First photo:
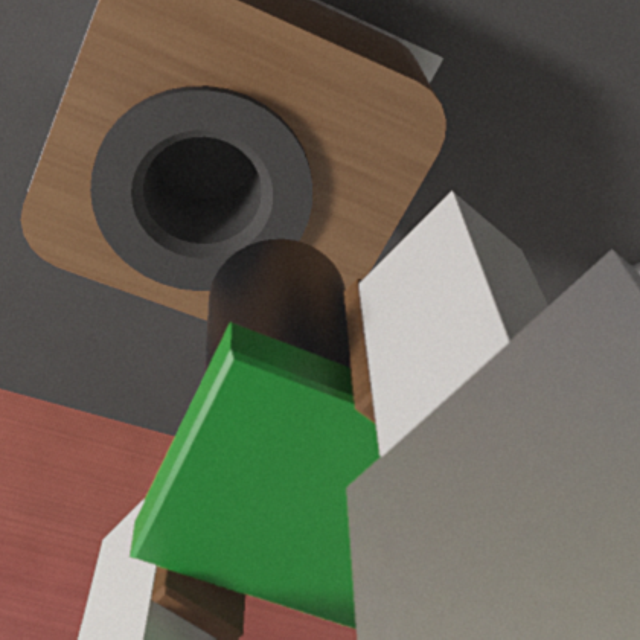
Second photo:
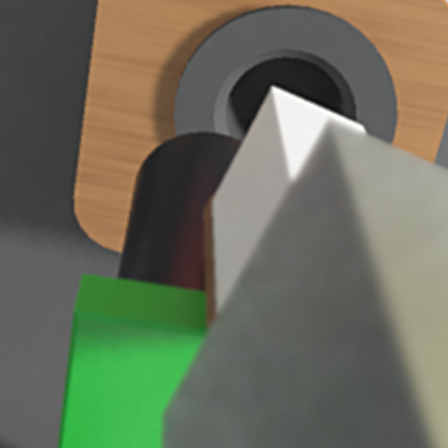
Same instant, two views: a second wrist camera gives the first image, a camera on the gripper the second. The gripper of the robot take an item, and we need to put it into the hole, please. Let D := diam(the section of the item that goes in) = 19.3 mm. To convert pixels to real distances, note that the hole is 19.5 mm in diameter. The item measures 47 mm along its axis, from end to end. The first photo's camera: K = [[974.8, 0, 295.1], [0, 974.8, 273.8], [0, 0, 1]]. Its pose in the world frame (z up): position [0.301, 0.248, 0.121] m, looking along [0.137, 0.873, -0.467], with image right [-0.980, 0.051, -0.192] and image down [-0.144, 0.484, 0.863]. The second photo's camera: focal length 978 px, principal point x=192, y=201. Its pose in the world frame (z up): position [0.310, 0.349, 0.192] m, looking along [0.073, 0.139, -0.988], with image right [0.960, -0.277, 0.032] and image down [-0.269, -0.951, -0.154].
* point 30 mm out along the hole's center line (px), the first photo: x=197, y=291
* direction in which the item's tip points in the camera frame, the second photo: [0.04, -0.52, 0.85]
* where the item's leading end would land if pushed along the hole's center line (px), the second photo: x=215, y=118
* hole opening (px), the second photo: x=284, y=118
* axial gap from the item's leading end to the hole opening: 27 mm
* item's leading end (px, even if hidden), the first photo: x=277, y=297
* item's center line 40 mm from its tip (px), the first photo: x=294, y=461
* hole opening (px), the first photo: x=202, y=196
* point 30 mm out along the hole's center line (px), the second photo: x=287, y=195
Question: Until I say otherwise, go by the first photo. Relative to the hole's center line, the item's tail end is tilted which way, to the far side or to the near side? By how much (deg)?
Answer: near side, 6.4°
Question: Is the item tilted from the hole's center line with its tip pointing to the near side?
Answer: no
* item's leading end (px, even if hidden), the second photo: x=204, y=187
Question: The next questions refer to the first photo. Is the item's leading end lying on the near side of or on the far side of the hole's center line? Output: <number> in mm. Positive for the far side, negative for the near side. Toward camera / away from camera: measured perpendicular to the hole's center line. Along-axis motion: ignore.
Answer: 3
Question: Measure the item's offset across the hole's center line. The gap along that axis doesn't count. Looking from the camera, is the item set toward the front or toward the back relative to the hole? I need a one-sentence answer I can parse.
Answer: It is set toward the back.
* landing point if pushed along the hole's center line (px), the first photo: x=269, y=210
